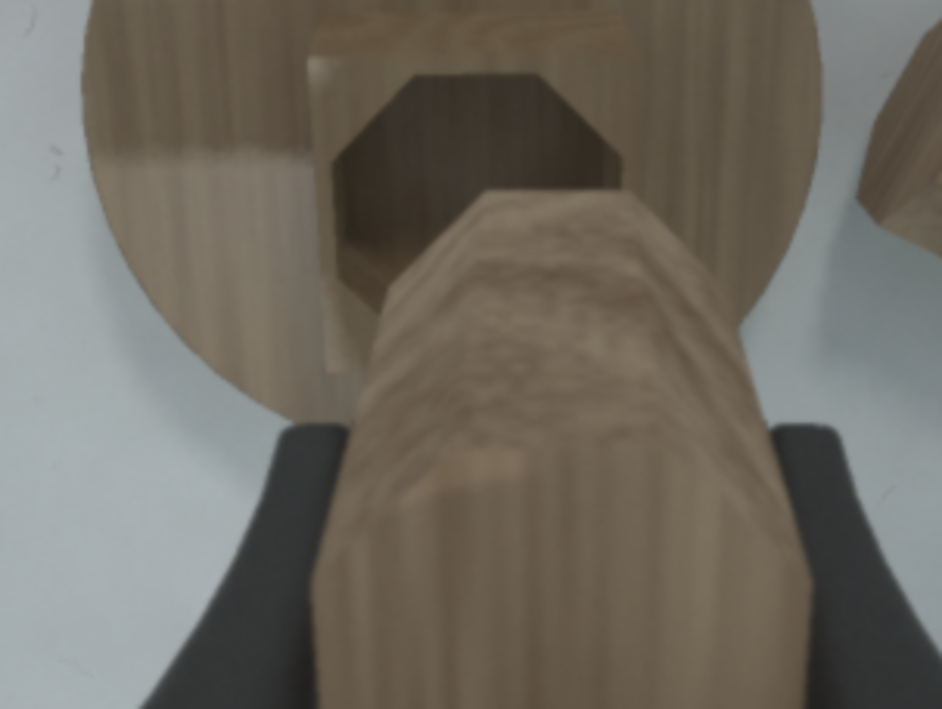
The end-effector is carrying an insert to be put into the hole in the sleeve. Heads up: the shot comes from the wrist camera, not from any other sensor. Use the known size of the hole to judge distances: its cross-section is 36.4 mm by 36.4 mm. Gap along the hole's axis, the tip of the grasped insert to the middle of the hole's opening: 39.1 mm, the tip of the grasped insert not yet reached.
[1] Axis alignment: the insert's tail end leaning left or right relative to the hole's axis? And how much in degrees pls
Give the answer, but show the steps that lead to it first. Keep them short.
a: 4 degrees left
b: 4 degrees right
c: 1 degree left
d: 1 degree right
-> Tip at (557, 352)
50 mm back along its center line: (560, 572)
If it were straight, that would be at (600, 569)
The difference has a component of 40.0 px left
At about 12.32 px/mm, that's 40.0 / 12.32 = 3.2 mm
Its tail end leans asin(3.2 / 50) = 4° that way, so its tip points right
=> a
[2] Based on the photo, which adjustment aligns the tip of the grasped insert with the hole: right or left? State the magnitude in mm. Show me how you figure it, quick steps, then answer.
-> Tip at (557, 352), hole at (478, 218)
Gap along the axis ≈ 39.1 mm
Pushed straight in, it lands at (536, 244)
Its miss has a component of 53.2 px right
Scale that way ≈ 7.86 px/mm
Offset = 53.2 / 7.86 = 6.8 mm
=> left, 6.8 mm
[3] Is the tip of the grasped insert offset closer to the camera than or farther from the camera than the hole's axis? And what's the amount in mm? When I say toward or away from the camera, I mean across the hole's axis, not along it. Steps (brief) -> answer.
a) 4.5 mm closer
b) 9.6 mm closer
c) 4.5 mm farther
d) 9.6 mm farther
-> Tip at (557, 352), hole at (478, 218)
Gap along the axis ≈ 39.1 mm
Pushed straight in, it lands at (536, 244)
Its miss has a component of 34.6 px farther from the camera
Scale that way ≈ 7.61 px/mm
Offset = 34.6 / 7.61 = 4.5 mm
=> c
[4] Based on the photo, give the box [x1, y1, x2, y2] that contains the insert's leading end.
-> [389, 190, 725, 502]
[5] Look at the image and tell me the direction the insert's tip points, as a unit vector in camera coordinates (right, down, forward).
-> [-0.01, -0.43, 0.90]
